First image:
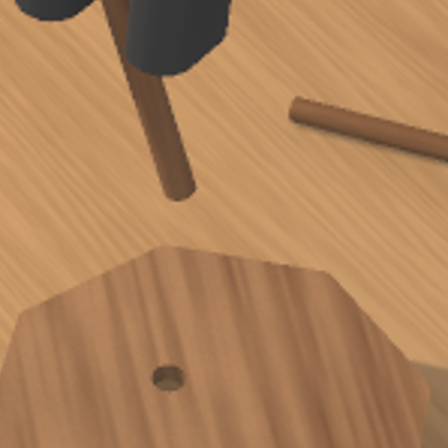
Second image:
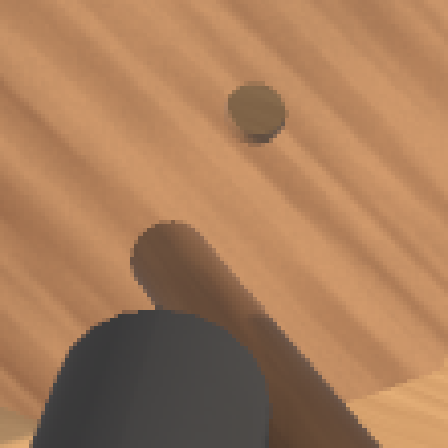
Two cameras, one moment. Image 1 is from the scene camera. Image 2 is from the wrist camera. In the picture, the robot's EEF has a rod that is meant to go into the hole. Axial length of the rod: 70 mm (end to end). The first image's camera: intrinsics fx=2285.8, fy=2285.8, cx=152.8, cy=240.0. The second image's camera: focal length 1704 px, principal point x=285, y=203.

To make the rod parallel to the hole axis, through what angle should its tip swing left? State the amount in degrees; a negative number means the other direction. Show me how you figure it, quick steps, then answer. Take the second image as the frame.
Tip at x=167, y=255
30 mm back along its center line: x=280, y=404
If it were straight, that would be at x=105, y=405
The difference has a component of 171.4 px right
At about 16.64 px/mm, that's 171.4 / 16.64 = 10.3 mm
Its back end leans asin(10.3 / 30) = 20° that way, so its tip points left
Final answer: -20

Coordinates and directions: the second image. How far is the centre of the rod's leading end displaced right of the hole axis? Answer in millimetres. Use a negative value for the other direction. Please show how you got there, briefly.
Tip at x=167, y=255, hole at x=255, y=114
Gap along the axis ≈ 57.3 mm
Pushed straight in, it lands at x=232, y=100
Its miss has a component of 22.5 px left
Scale that way ≈ 9.16 px/mm
Offset = 22.5 / 9.16 = 2.5 mm
Final answer: -2.5

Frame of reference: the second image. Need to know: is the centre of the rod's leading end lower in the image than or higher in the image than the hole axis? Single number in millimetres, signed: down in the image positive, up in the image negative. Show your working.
Tip at x=167, y=255, hole at x=255, y=114
Gap along the axis ≈ 57.3 mm
Pushed straight in, it lands at x=232, y=100
Its miss has a component of 13.6 px up in the image
Scale that way ≈ 8.99 px/mm
Offset = 13.6 / 8.99 = 1.5 mm
Final answer: -1.5
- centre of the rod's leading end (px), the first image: x=181, y=193
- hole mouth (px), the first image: x=168, y=378
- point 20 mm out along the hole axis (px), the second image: x=239, y=158
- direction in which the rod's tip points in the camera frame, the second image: [-0.29, -0.27, 0.92]
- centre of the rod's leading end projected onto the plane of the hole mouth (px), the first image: x=175, y=388
